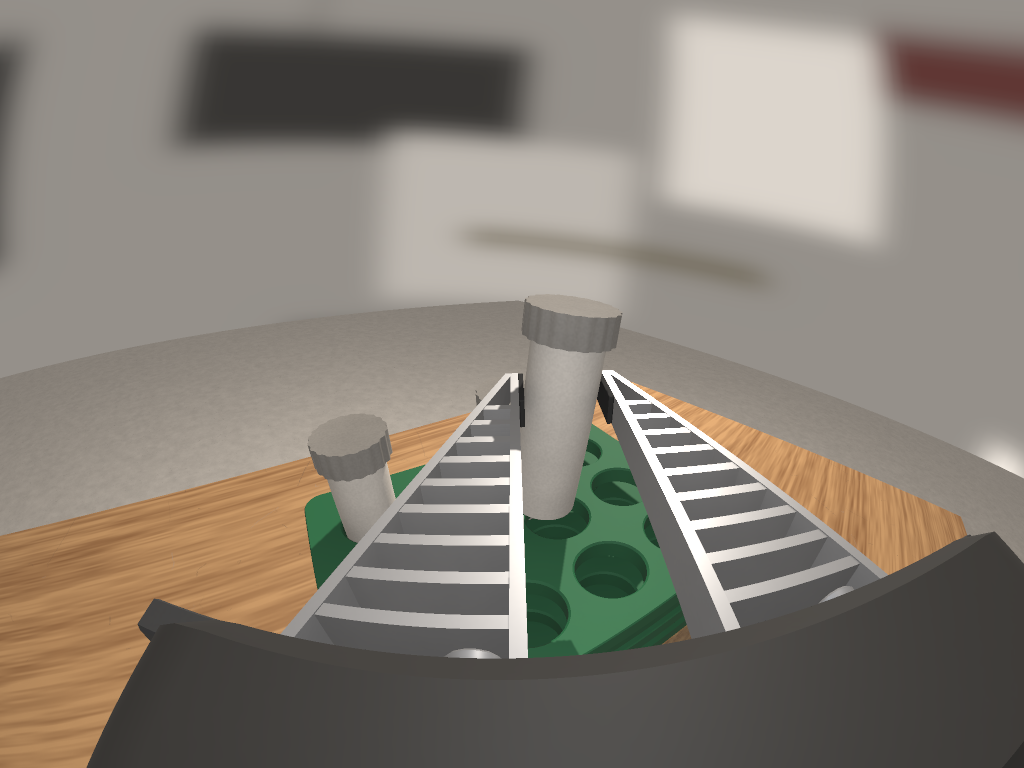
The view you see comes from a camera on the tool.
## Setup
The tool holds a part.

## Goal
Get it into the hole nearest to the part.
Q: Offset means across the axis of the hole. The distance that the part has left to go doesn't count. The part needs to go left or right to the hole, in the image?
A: Right
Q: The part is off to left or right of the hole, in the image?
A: Left
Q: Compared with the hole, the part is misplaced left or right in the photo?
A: Left
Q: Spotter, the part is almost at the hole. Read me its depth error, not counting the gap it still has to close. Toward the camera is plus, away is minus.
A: +1.4 mm
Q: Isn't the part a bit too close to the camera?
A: Yes
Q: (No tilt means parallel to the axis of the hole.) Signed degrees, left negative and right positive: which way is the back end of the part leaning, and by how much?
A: +7°
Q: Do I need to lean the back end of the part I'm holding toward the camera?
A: Yes.
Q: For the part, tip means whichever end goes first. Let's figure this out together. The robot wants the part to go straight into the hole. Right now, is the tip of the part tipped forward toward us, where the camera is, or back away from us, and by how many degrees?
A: Forward toward us, 2 degrees.
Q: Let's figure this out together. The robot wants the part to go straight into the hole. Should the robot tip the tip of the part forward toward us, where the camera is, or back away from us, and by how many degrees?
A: Back away from us, 2 degrees.
